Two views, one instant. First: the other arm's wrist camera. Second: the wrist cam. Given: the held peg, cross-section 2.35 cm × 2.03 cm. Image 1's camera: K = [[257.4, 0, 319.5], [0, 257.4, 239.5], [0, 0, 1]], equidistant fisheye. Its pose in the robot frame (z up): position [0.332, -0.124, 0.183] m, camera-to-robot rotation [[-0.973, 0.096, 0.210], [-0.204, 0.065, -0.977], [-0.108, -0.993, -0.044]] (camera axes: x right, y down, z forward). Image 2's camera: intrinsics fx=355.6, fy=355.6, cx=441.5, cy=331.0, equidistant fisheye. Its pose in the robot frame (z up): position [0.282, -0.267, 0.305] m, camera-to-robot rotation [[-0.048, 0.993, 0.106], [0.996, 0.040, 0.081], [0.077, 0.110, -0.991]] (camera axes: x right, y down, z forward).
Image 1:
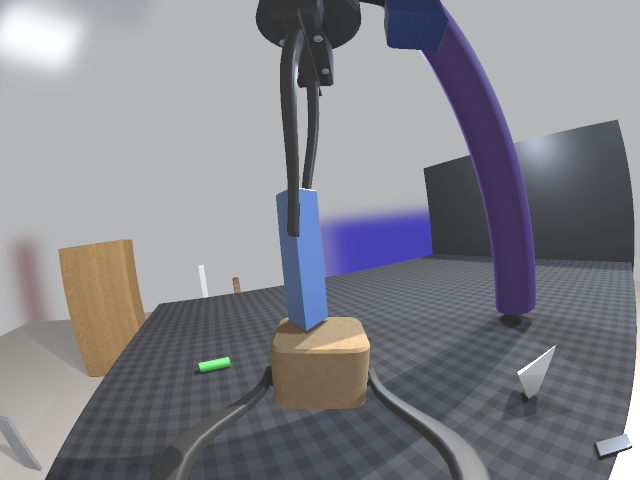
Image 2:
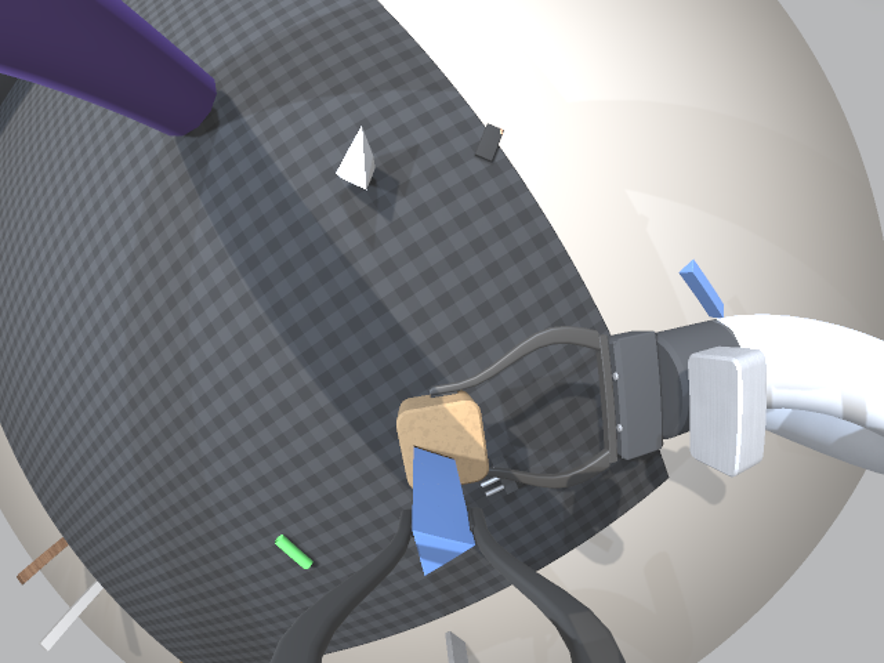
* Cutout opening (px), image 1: [307, 324]
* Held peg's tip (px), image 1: [307, 322]
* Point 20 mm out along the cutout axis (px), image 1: [307, 290]
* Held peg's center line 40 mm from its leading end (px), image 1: [300, 252]
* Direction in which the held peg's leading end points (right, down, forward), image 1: [0.09, 1.00, 0.04]
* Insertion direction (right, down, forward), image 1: [0.00, 1.00, 0.06]
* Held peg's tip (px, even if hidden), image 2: [429, 463]
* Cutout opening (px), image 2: [429, 463]
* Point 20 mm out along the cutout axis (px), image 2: [431, 477]
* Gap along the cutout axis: 1 mm
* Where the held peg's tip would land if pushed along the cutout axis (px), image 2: [429, 463]
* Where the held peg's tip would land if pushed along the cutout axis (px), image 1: [307, 324]
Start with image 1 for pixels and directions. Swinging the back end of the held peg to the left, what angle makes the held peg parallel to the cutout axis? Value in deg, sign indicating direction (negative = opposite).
-5.1
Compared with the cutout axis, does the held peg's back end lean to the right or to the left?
Left
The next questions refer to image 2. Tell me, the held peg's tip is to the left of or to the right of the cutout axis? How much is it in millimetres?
0 mm
